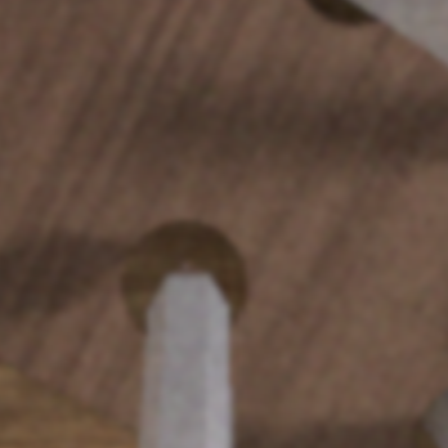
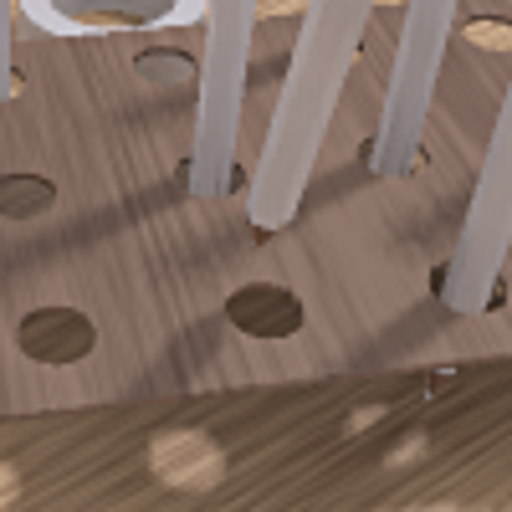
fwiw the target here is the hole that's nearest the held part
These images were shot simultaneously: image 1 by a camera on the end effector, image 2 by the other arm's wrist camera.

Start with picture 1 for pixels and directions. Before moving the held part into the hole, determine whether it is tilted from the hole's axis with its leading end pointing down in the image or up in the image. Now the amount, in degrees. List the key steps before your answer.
Leading end at (190, 265)
30 mm back along its center line: (186, 384)
If it were straight, that would be at (210, 328)
The difference has a component of 56.9 px down in the image
At about 10.29 px/mm, that's 56.9 / 10.29 = 5.5 mm
Its tail end leans asin(5.5 / 30) = 11° that way, so its leading end points up in the image
Answer: 11° up

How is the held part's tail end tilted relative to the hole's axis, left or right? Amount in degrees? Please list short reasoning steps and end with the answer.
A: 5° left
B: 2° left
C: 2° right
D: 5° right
Leading end at (190, 265)
30 mm back along its center line: (186, 384)
If it were straight, that would be at (210, 328)
The difference has a component of 24.1 px left
At about 10.22 px/mm, that's 24.1 / 10.22 = 2.4 mm
Its tail end leans asin(2.4 / 30) = 5° that way, so its leading end points right
Answer: A

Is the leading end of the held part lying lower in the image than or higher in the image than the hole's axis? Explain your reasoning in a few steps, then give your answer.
Leading end at (190, 265), hole at (184, 286)
Gap along the axis ≈ 11.9 mm
Pushed straight in, it lands at (183, 244)
Its miss has a component of 41.7 px up in the image
Scale that way ≈ 8.89 px/mm
Offset = 41.7 / 8.89 = 4.7 mm
Answer: Higher

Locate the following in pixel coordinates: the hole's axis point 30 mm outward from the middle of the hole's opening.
(202, 348)

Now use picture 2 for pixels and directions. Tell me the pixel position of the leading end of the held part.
(255, 250)

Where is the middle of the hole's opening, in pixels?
(265, 309)

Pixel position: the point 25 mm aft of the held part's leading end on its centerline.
(285, 163)

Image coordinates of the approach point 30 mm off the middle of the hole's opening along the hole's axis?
(288, 187)

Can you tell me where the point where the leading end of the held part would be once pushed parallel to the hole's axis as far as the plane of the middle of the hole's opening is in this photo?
(247, 295)
